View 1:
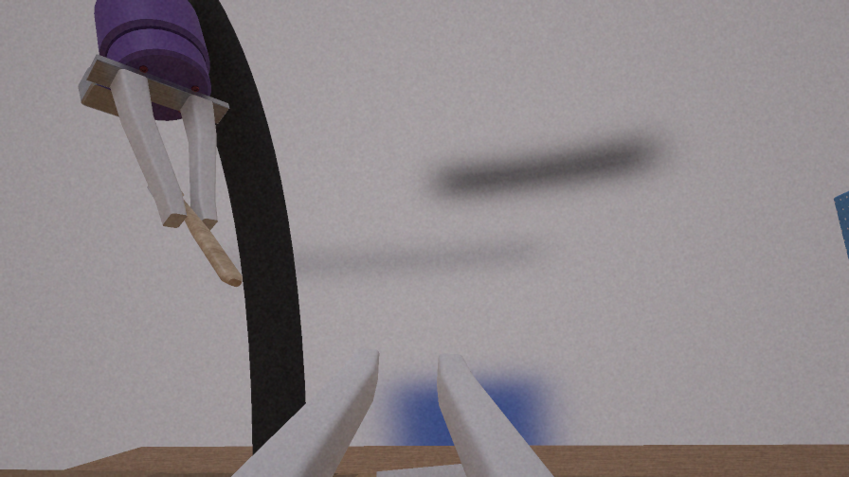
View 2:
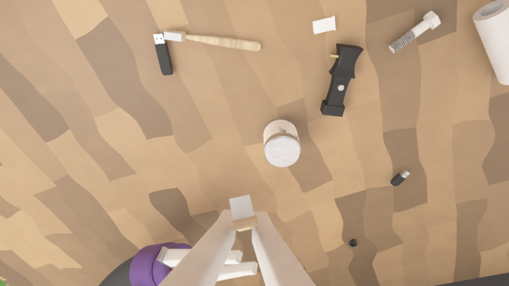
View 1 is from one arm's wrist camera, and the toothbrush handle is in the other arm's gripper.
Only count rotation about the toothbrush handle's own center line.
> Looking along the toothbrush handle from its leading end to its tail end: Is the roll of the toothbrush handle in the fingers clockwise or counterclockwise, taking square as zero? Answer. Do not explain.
Clockwise
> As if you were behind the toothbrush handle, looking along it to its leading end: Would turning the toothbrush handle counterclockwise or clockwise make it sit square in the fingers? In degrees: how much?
Clockwise, 16°
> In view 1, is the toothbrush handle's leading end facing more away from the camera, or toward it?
Toward
